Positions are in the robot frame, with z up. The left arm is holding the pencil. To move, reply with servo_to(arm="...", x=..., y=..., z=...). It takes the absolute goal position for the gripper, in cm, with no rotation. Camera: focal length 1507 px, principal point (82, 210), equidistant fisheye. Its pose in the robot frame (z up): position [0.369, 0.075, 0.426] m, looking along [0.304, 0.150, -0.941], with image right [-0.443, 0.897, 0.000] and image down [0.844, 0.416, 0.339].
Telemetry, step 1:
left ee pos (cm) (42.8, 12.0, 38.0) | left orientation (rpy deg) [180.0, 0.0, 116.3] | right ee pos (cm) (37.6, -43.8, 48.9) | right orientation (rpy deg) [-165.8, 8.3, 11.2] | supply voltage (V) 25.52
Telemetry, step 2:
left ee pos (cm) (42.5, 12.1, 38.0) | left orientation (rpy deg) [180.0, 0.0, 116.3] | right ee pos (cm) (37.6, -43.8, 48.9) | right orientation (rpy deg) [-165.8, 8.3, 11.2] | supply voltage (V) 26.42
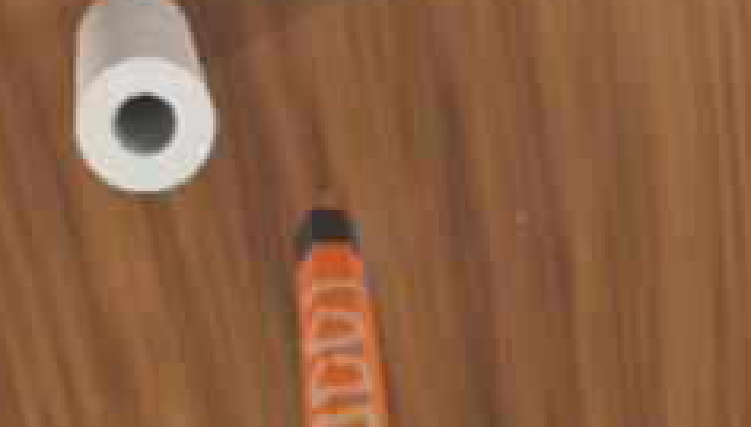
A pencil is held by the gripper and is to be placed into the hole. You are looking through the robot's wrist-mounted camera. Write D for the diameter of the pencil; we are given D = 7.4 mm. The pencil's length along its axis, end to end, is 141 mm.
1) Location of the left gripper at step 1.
(42.8, 12.0, 38.0)
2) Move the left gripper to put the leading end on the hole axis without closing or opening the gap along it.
servo_to(arm="left", x=43.0, y=10.0, z=38.0)
